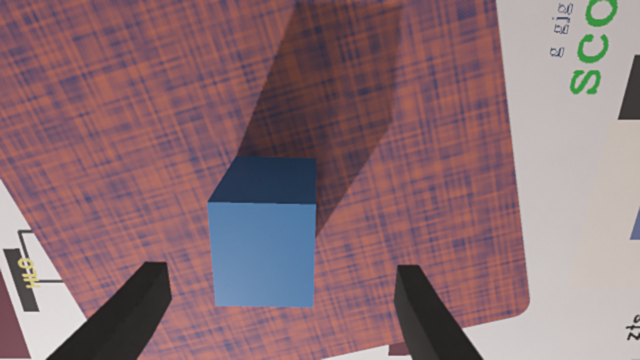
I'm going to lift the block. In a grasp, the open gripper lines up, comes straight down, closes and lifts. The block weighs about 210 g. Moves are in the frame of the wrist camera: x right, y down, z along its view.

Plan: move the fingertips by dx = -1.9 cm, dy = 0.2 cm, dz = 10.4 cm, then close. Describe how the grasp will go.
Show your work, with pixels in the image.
Open fingertips: [204, 238] and [327, 240]
Their height above the table: 4.9 cm
Way in: clear.
The fingers overlap it by 2.4 cm from their tips.
Width at the pads: 5.2 cm
Once gripped, the pads press on it head-on.
Weight: about 210 g
Center of mass: [270, 224], 0.3 cm horizontally from the middle of where it's gripped
The pads can hold that.
Answer: It's held firmly, and lifts cleanly.
